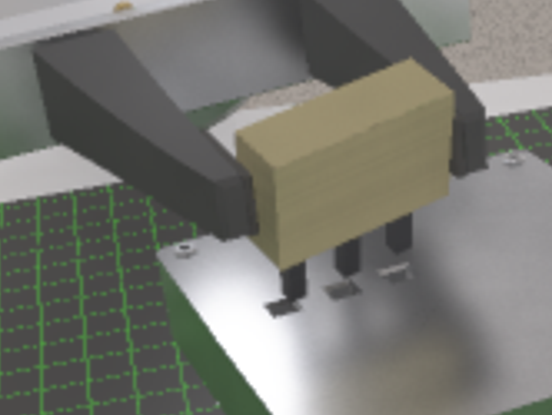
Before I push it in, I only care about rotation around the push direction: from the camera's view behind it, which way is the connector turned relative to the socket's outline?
Counterclockwise

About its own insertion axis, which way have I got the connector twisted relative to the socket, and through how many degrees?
Counterclockwise, through 10 degrees.

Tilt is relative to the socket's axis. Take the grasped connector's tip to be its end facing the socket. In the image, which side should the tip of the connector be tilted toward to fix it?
Right

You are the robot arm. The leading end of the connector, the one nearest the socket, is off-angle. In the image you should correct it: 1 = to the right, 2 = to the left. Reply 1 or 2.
1

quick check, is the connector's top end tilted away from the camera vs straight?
no

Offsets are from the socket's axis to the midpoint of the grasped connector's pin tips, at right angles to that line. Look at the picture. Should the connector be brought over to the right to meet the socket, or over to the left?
left

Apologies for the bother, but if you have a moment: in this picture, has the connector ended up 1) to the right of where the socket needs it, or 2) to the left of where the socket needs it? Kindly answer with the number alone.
1

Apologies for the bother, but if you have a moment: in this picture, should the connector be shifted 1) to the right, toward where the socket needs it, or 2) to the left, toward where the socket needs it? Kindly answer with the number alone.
2

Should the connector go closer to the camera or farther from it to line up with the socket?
Closer

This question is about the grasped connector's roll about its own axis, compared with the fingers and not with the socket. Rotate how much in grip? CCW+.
-10°

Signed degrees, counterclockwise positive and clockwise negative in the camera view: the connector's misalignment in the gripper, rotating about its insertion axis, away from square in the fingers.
10°
